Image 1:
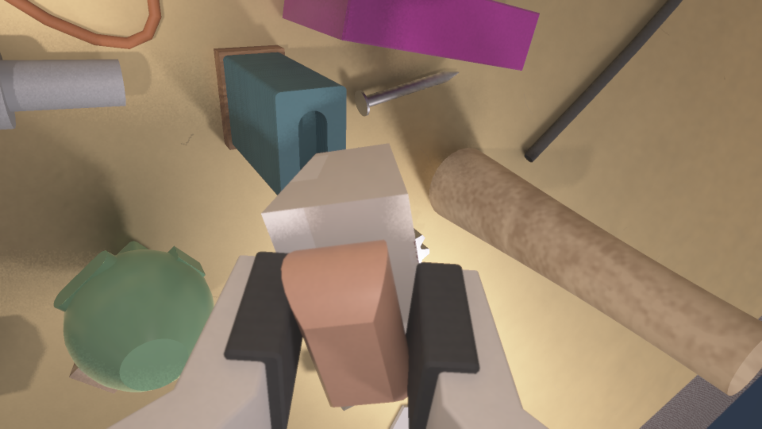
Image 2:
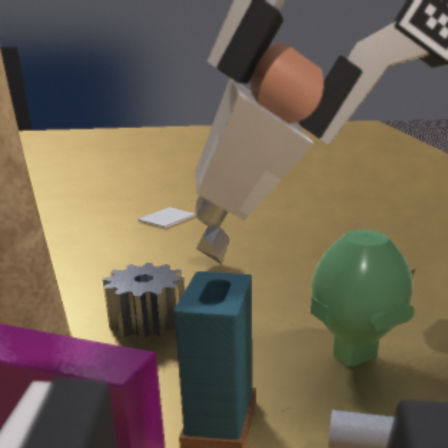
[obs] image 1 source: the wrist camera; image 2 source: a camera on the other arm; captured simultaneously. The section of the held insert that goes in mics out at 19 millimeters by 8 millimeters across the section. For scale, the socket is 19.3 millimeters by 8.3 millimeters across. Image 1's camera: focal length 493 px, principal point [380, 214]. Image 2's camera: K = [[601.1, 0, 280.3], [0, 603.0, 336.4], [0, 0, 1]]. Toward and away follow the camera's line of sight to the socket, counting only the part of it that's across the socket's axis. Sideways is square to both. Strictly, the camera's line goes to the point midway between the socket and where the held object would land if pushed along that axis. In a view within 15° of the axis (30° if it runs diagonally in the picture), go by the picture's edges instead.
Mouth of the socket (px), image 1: [313, 145]
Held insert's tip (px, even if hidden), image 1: [364, 179]
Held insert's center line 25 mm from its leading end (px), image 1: [360, 248]
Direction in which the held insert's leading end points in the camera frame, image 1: [0.01, -0.59, 0.81]
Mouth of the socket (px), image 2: [215, 291]
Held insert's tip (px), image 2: [206, 216]
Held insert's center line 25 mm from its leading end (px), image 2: [248, 143]
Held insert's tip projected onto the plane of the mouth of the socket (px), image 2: [209, 291]
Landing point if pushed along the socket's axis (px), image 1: [320, 144]

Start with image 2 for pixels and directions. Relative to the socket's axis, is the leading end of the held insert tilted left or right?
Left

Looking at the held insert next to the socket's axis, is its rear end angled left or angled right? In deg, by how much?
32° right

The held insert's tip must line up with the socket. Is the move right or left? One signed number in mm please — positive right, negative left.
1.9

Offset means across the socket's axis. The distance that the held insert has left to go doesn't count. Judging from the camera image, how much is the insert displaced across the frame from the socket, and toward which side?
1.9 mm toward the left

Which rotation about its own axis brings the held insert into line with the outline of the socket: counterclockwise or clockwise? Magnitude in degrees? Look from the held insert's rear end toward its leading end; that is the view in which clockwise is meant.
14° clockwise

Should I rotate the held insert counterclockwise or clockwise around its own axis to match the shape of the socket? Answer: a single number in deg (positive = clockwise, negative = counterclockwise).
14

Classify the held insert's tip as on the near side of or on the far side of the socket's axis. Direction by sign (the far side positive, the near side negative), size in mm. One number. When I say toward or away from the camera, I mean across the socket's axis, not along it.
0.3

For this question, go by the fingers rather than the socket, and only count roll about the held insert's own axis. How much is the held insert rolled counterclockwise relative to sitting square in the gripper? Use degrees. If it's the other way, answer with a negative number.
14
